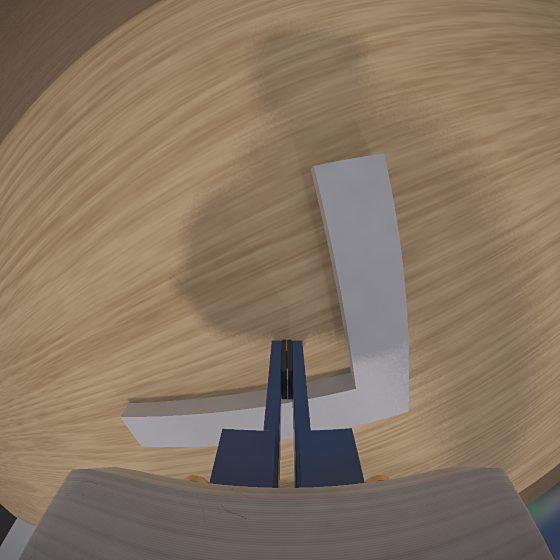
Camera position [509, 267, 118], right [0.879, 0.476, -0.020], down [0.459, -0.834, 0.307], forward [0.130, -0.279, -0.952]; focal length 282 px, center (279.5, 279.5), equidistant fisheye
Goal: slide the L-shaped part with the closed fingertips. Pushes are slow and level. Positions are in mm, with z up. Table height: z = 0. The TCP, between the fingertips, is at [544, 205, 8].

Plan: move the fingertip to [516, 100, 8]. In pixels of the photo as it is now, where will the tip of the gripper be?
[171, 446]

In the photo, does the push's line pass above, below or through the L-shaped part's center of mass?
Above it

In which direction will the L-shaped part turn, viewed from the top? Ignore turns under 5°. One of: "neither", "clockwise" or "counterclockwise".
counterclockwise
